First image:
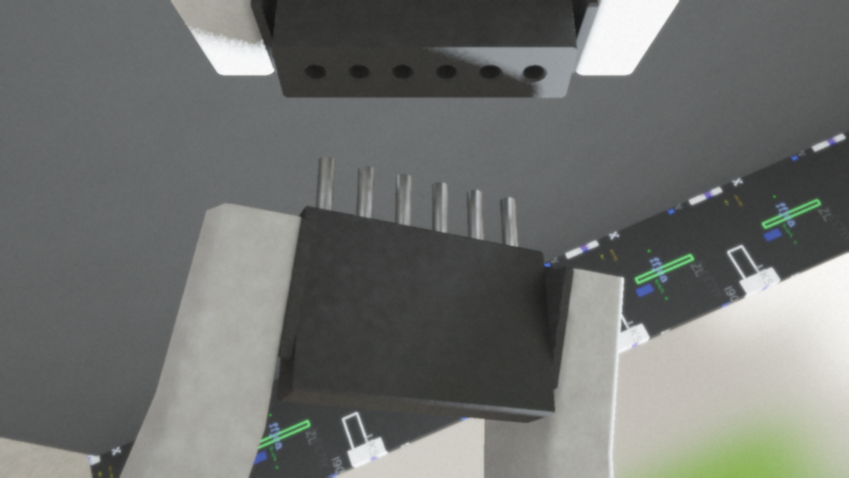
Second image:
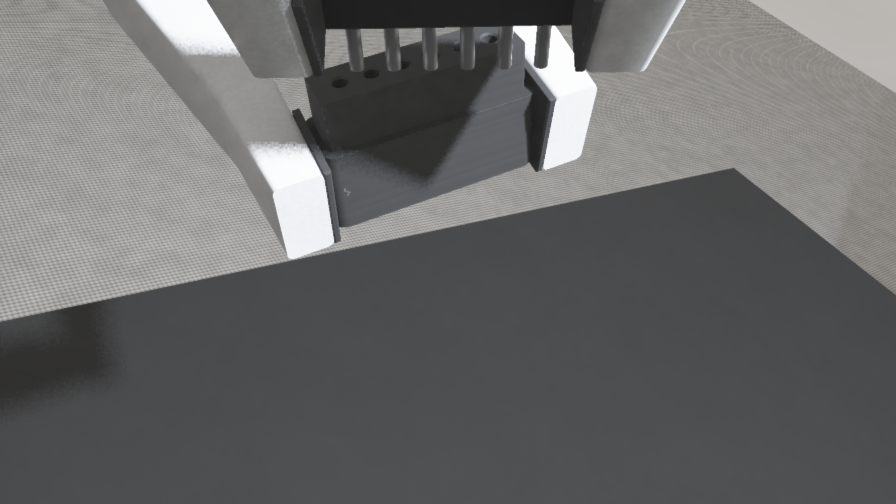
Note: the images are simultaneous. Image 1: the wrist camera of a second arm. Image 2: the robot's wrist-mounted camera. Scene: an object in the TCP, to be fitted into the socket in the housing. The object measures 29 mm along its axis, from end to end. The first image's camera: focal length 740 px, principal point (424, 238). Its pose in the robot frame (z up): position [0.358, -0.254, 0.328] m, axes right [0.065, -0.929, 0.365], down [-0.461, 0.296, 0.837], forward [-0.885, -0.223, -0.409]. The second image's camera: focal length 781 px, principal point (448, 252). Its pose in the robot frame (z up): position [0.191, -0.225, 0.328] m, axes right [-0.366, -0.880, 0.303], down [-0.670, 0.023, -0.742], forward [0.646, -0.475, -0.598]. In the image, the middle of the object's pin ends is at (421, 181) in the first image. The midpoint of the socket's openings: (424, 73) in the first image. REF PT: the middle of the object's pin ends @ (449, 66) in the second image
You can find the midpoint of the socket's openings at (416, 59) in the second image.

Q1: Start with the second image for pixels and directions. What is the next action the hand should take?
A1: Swing the object's rear end 2.7 deg further from the camera, pivoting on its leading end. Roll it 24.8 deg anticlockwise, as seen from its rear end. Shift the object 5 mm to the left and 12 mm further from the camera. Then push it straight in.
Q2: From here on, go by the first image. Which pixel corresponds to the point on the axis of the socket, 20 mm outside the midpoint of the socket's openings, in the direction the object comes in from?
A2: (424, 224)
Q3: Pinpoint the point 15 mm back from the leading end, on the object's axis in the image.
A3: (421, 291)
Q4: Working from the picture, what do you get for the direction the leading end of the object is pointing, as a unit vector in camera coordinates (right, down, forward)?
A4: [0.00, -0.91, 0.42]
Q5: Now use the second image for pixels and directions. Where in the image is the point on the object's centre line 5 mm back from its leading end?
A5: (448, 35)
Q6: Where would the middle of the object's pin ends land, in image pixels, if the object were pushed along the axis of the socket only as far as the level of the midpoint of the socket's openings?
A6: (450, 104)
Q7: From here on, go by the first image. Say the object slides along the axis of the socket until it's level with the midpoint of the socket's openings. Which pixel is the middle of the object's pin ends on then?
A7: (421, 139)
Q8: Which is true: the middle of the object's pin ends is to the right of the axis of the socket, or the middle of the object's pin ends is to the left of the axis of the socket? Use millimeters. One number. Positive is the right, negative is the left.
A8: 0
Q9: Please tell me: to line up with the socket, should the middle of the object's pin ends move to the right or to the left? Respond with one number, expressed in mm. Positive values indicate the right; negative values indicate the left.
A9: 0
